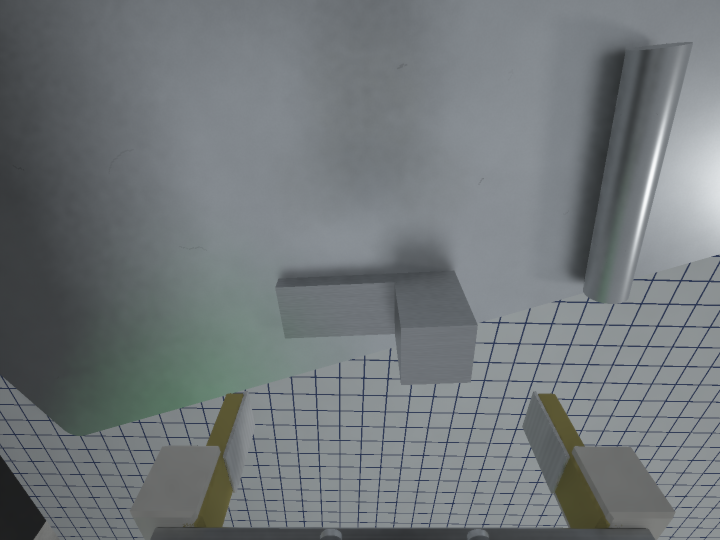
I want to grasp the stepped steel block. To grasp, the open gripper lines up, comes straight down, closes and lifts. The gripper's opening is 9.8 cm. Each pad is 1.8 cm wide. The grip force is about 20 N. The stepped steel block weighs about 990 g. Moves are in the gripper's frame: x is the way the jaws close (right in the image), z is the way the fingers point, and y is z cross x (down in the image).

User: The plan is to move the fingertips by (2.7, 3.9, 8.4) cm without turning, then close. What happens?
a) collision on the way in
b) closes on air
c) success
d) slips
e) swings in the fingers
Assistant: c
